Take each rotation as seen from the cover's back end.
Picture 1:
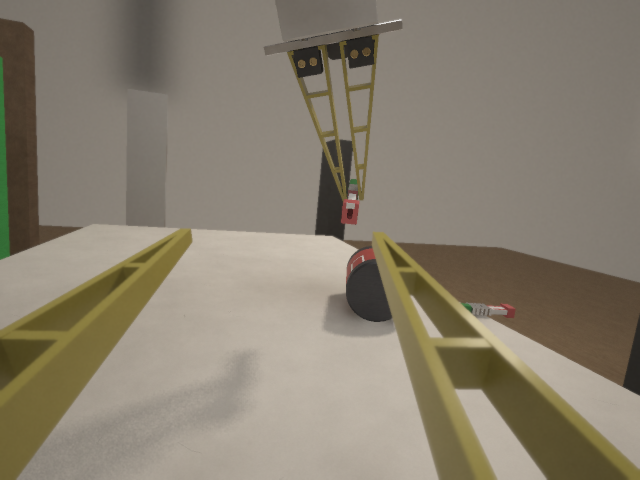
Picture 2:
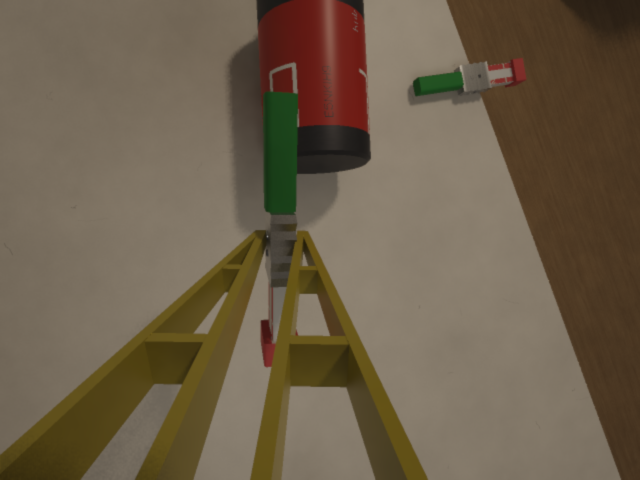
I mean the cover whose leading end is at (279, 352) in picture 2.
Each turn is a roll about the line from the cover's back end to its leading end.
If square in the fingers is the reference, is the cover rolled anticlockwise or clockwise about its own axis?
Anticlockwise
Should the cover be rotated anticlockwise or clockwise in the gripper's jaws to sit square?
Clockwise
